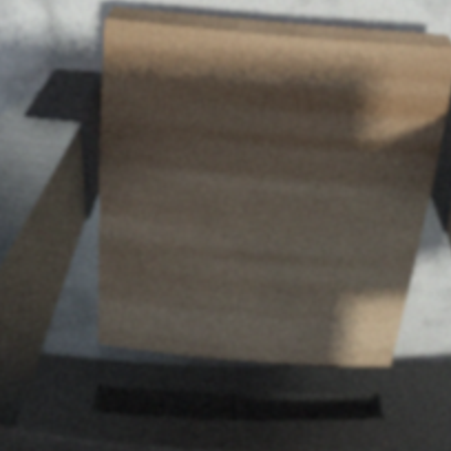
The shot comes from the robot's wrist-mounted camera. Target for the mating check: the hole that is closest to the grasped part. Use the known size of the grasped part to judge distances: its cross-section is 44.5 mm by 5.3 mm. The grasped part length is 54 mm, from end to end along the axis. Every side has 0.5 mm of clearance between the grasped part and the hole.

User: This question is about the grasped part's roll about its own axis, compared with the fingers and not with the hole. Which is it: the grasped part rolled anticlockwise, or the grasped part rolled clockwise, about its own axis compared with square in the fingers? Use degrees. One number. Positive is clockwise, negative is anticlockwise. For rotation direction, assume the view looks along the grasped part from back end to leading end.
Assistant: 0.0
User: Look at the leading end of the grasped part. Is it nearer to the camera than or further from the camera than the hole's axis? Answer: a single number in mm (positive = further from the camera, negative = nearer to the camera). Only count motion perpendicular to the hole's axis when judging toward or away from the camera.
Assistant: +3
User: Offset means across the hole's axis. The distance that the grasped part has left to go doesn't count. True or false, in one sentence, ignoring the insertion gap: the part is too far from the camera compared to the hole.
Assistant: True, it is too far from the camera.
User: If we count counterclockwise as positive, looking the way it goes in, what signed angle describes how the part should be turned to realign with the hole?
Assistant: 2.2°
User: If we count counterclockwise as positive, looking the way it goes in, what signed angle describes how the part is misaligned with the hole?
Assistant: -2.2°
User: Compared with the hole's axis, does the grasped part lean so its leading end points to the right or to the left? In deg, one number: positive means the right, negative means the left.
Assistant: -2.4
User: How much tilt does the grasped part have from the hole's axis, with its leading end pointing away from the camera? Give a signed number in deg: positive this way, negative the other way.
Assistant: -1.1
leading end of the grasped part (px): (244, 349)
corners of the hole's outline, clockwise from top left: (97, 384), (378, 391), (384, 418), (92, 411)
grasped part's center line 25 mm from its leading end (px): (261, 220)
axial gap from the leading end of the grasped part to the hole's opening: 10 mm
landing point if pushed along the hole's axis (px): (241, 394)
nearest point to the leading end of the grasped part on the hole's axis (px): (242, 362)
